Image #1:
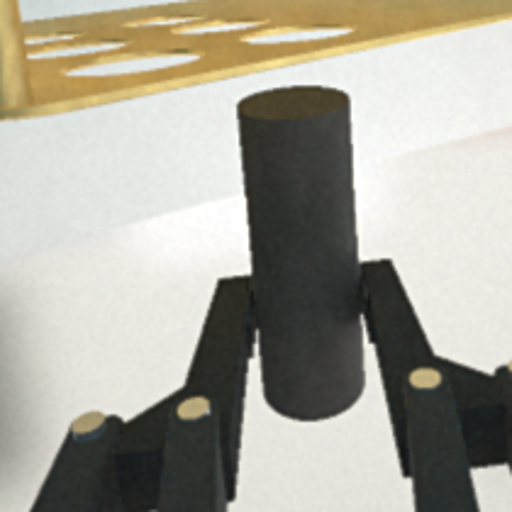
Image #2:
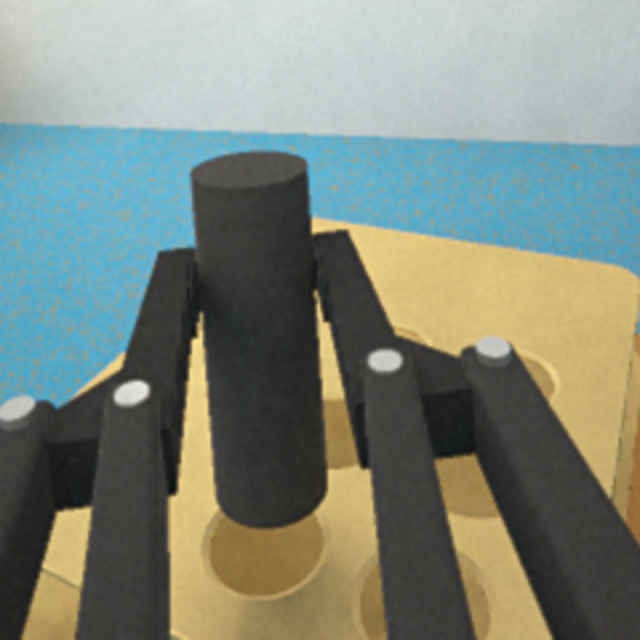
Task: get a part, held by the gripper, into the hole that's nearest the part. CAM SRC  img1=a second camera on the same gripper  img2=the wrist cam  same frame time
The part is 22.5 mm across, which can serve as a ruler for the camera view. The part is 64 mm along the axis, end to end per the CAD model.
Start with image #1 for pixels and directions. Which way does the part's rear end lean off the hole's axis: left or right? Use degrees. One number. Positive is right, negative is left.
-1

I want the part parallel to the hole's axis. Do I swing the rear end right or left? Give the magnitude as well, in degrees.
right, 1°

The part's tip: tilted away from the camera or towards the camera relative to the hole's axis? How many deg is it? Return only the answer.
towards, 4°

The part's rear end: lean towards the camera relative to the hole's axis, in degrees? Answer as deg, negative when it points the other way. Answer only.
-4

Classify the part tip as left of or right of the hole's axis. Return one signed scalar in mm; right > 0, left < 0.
-2
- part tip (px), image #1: [293, 101]
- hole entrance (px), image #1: [299, 40]
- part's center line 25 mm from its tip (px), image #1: [301, 217]
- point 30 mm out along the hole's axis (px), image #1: [313, 187]
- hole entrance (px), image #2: [266, 538]
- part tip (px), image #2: [271, 484]
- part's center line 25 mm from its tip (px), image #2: [263, 363]
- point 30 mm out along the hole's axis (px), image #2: [251, 403]
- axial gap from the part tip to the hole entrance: 12 mm
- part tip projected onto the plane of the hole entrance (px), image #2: [277, 536]
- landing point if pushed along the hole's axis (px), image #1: [287, 41]

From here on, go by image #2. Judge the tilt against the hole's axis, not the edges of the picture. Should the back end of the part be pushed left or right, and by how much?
Left, 2°

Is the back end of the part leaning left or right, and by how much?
Right, 2°
